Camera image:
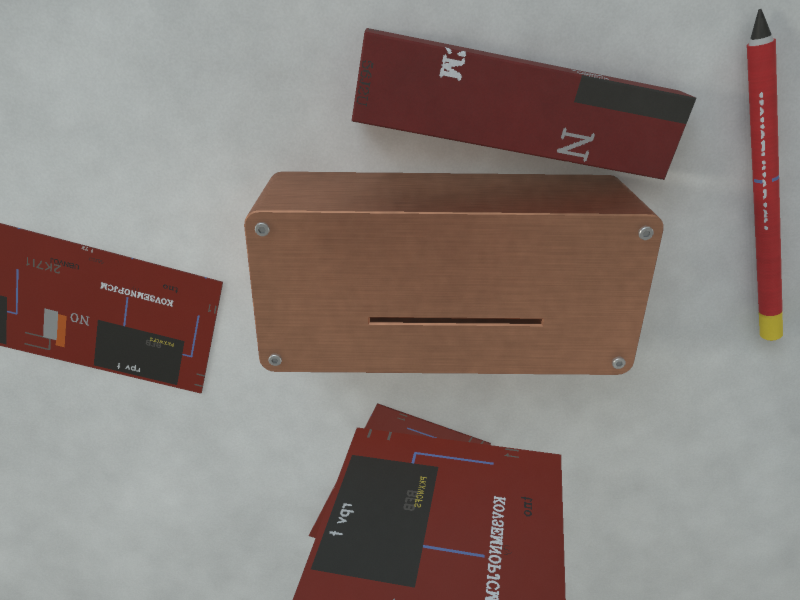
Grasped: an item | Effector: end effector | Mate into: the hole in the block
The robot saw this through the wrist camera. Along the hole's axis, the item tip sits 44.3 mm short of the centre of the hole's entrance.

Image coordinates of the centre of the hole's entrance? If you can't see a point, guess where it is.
(455, 321)
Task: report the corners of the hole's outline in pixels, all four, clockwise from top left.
(371, 318), (540, 319), (539, 324), (371, 323)
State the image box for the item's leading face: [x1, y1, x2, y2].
[361, 427, 555, 455]
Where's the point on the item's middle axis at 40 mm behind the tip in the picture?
(433, 574)
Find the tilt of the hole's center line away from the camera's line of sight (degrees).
30°
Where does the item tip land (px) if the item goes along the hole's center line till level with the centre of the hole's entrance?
(445, 350)
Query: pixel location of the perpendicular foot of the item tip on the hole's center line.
(469, 407)
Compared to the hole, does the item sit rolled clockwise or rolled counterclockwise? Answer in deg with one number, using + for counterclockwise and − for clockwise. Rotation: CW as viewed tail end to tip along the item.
1
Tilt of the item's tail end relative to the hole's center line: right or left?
Left
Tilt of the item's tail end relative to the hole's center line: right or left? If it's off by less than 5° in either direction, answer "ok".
Left
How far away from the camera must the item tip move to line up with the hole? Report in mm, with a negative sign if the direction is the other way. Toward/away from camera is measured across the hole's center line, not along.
-10
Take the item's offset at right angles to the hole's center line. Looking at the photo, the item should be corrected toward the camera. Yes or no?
Yes
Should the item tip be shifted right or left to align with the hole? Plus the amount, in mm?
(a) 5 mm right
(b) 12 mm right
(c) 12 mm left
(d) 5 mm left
a
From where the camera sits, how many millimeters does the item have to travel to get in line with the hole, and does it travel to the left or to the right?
5 mm, to the right
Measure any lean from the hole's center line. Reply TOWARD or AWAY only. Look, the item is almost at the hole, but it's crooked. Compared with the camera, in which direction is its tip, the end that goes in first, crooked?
TOWARD
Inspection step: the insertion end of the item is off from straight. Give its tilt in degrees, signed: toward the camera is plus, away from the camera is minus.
2°
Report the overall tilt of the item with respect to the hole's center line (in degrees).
12°
